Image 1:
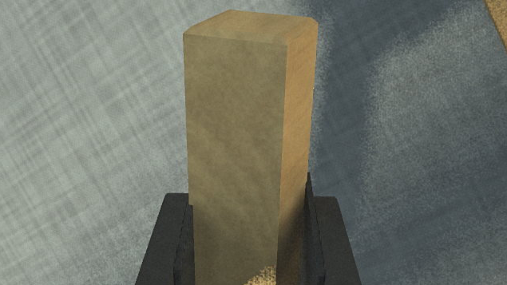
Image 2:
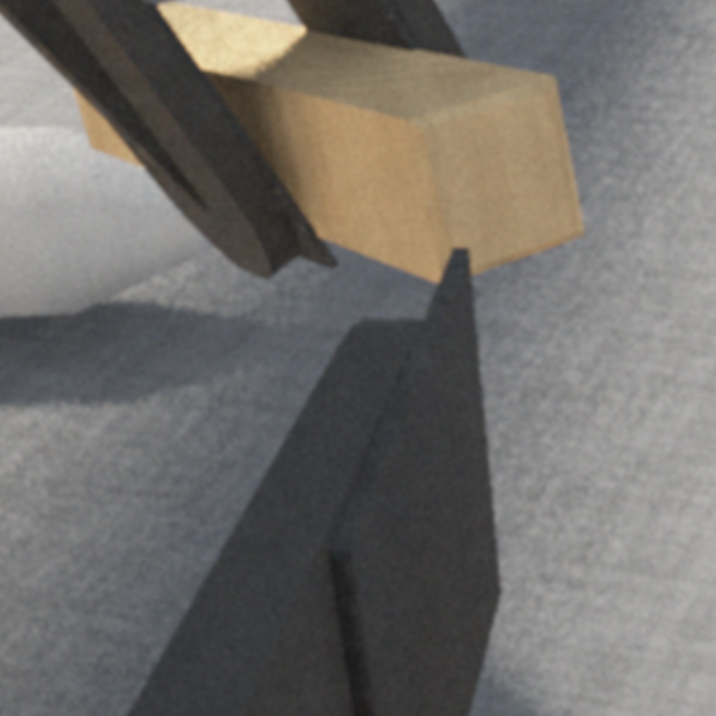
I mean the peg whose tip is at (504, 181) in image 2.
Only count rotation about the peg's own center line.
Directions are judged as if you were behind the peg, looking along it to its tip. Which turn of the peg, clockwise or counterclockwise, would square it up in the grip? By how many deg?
20 degrees clockwise
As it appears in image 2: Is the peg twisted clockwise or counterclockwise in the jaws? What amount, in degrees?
20 degrees clockwise
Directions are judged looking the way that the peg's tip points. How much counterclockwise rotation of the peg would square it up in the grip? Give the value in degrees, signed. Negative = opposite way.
-20
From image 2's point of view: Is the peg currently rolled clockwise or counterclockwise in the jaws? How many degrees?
20 degrees clockwise
